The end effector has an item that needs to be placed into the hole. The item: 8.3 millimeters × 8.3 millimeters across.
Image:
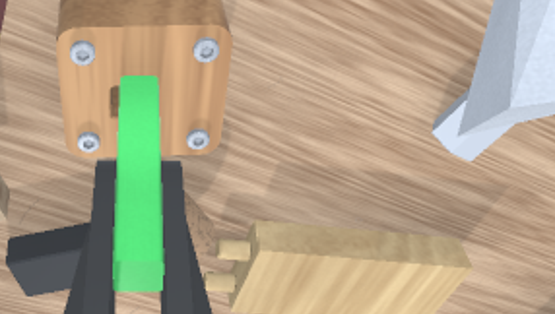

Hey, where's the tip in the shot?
x=139, y=91
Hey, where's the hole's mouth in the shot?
x=130, y=103
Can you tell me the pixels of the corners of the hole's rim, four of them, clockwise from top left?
x=110, y=87, x=150, y=86, x=149, y=118, x=111, y=118
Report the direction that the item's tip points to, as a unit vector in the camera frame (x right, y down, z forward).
[0.01, -0.72, 0.69]
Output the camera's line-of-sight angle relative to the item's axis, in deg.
36.1
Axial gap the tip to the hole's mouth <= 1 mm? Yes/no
Yes
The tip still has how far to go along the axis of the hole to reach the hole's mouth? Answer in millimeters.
1 mm
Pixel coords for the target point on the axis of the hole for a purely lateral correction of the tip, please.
x=130, y=104
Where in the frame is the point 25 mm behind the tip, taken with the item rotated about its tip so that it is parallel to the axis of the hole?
x=144, y=169
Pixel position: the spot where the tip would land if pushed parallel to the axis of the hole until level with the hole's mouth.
x=139, y=90
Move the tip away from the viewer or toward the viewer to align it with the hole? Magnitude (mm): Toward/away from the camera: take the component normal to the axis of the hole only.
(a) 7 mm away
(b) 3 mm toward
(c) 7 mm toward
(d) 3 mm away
d
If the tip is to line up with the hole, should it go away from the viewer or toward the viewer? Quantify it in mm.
3 mm away
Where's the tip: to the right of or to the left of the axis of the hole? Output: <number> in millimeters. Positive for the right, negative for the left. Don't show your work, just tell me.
2
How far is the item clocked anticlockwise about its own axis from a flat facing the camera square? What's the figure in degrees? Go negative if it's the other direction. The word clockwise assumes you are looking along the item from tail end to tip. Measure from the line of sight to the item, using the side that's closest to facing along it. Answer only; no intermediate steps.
0.0
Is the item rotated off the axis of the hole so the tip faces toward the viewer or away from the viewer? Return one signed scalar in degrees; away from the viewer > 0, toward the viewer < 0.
0.3
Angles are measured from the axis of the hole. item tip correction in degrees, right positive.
-2.6
